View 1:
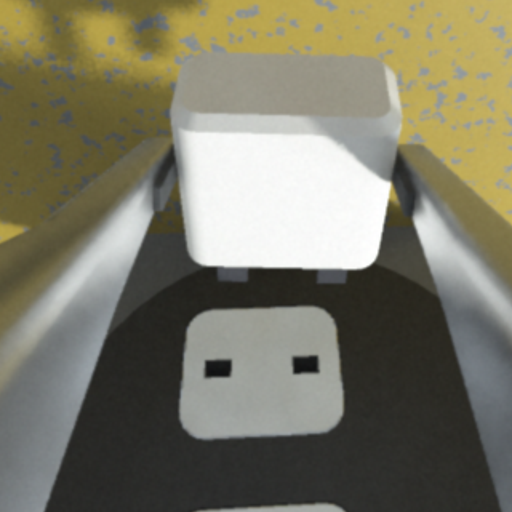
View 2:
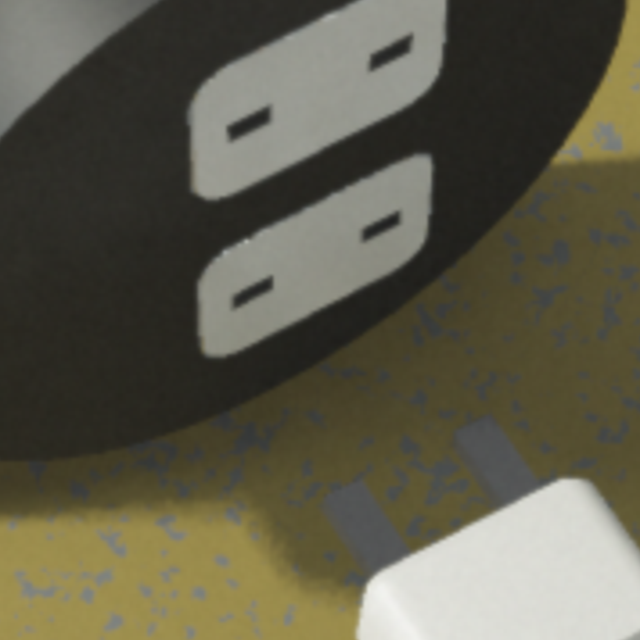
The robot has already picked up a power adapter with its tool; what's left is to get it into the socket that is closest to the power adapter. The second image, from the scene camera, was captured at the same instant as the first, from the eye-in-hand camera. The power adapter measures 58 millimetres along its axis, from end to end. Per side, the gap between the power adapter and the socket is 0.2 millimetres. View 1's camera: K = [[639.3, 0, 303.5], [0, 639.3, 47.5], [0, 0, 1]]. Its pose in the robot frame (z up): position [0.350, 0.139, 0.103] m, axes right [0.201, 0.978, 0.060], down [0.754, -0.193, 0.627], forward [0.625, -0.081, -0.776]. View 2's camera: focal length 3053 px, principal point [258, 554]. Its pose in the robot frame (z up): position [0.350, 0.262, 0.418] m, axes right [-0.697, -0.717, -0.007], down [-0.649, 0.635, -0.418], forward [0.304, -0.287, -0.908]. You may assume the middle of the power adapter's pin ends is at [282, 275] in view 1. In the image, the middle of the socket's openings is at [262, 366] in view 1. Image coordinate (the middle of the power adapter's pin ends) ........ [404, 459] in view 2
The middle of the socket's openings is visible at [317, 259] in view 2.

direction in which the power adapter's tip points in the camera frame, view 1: [-0.04, 0.78, 0.63]
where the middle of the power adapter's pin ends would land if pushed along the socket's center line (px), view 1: [280, 345]
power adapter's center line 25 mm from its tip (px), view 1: [284, 206]
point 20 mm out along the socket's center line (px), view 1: [261, 326]
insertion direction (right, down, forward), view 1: [-0.04, 0.78, 0.63]
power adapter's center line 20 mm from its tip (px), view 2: [478, 567]

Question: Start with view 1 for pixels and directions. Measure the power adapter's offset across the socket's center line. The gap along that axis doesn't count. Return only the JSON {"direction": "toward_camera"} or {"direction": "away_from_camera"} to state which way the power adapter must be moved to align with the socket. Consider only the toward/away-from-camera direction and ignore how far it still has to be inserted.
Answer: {"direction": "toward_camera"}
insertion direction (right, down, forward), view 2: [-0.51, -0.78, 0.36]

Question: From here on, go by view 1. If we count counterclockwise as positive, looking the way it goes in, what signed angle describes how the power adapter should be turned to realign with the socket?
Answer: 3.4°

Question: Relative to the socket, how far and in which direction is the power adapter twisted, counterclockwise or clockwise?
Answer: It's twisted 3.4° clockwise.
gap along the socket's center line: 33 mm
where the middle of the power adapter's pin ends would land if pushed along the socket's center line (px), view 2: [289, 290]

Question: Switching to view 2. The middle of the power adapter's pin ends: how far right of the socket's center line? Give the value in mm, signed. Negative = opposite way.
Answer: -6

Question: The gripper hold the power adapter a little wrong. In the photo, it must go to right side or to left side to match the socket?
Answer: Right side
